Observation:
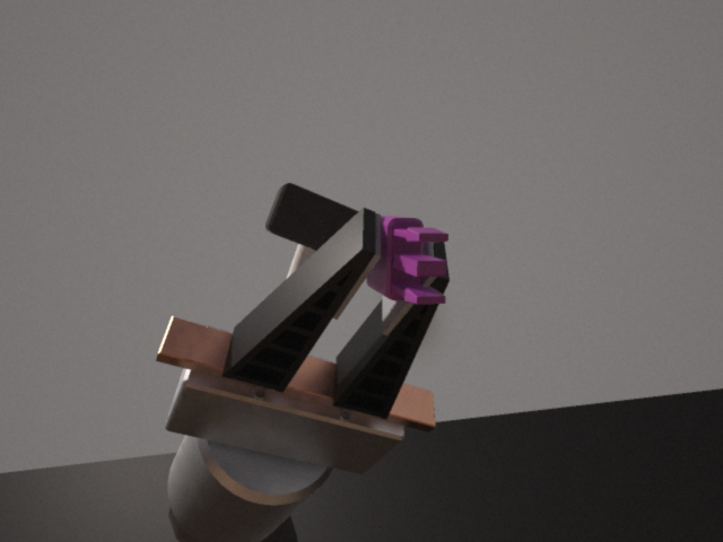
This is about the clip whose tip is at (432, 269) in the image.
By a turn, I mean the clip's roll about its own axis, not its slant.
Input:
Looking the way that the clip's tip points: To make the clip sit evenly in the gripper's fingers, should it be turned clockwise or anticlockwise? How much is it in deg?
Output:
20 degrees anticlockwise
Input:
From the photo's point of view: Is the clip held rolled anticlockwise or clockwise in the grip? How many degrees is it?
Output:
20 degrees anticlockwise
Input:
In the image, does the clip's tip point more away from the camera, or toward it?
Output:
Toward
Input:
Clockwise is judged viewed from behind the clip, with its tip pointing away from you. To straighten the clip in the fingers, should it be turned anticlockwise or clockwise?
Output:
Anticlockwise
